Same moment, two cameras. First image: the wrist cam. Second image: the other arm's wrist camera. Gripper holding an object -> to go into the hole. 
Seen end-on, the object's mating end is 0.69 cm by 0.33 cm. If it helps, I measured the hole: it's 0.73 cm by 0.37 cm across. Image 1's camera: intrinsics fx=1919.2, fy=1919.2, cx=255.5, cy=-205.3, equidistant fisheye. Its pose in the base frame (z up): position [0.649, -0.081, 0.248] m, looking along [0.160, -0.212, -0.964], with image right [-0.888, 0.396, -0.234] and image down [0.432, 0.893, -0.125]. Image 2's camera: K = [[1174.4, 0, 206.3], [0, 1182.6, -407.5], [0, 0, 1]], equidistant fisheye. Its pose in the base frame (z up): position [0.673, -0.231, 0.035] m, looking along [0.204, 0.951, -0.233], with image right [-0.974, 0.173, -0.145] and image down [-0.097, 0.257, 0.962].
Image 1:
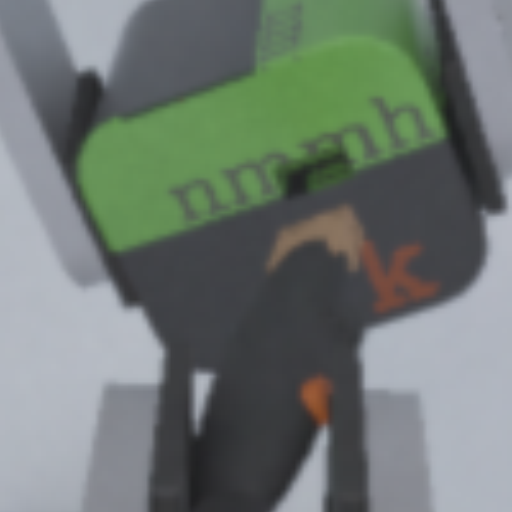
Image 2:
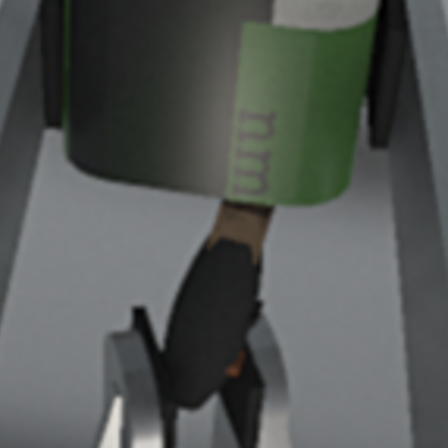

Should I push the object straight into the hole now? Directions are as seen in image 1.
No. Swing the object's rear end 7.8° right and 4.0° closer to the camera, pivoting on its tip. Turn it 5.5° clockwise, as seen from its rear end. Shift the object 1 mm left and 1 mm closer to the camera. Then guide it straight in.
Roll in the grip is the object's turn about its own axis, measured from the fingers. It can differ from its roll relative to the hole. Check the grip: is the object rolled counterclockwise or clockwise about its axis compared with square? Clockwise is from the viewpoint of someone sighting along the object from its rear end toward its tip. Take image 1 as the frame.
counterclockwise
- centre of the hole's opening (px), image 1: (313, 172)
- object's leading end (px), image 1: (323, 231)
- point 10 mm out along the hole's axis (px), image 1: (310, 219)
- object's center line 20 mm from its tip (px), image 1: (283, 353)
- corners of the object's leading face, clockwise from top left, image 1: (281, 229), (348, 203), (365, 233), (298, 257)
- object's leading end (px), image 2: (248, 205)
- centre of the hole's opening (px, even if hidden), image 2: (247, 145)
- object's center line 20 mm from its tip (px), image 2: (214, 307)
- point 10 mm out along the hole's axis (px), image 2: (241, 205)
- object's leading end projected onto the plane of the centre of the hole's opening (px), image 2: (255, 140)
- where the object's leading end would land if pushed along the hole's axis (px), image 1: (326, 180)
